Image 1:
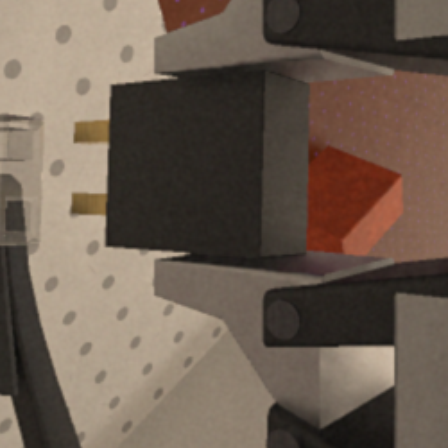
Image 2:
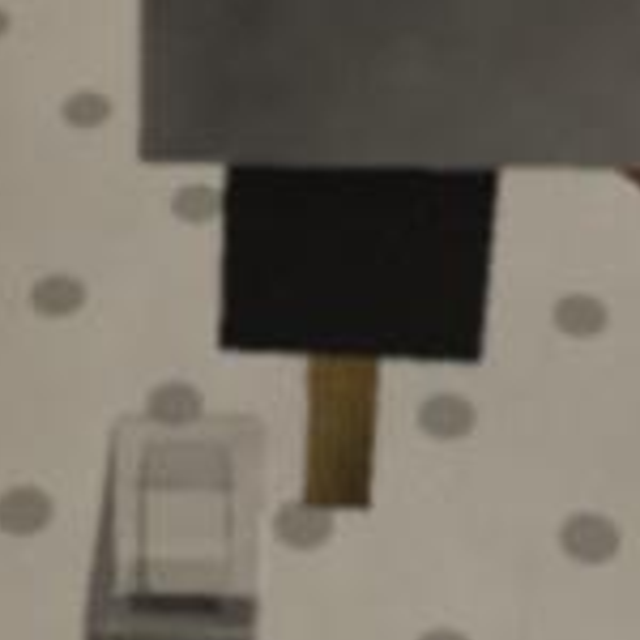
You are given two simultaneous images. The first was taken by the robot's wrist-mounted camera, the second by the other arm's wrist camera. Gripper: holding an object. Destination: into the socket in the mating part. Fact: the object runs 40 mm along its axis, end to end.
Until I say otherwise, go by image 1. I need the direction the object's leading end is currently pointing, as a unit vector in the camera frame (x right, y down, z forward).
[-0.80, 0.01, 0.60]
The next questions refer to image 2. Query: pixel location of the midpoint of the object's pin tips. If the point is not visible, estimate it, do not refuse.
(336, 429)
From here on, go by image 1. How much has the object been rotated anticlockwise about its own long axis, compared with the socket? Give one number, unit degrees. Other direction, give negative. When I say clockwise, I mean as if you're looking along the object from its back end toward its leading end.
0
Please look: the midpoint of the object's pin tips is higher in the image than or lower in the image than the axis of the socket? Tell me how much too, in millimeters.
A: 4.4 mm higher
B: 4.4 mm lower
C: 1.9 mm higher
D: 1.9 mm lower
C
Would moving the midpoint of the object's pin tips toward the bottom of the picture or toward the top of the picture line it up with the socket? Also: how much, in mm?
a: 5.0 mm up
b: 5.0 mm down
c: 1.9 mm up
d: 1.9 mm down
d
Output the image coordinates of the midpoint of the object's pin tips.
(80, 168)
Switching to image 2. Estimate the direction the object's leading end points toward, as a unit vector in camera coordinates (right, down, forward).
[-0.02, 0.89, 0.46]
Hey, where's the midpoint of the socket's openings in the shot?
(179, 512)
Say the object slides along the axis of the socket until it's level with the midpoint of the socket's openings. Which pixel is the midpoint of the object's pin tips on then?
(333, 493)
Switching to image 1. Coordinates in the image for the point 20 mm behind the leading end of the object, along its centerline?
(172, 167)
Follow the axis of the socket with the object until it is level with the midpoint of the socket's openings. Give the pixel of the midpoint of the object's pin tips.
(62, 168)
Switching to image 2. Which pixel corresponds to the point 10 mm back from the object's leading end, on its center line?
(345, 276)
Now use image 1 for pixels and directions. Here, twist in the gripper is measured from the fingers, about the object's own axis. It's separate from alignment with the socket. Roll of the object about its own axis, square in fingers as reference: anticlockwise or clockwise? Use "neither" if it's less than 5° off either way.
neither
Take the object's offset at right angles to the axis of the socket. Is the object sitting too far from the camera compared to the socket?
Yes
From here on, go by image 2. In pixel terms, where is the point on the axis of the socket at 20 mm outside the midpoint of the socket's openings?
(179, 199)
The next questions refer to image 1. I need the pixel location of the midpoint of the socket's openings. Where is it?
(22, 180)
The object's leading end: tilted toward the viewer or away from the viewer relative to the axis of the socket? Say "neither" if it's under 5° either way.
neither
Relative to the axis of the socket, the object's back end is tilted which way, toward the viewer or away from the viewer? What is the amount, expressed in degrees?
1° away
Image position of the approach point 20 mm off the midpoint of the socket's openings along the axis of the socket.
(110, 180)
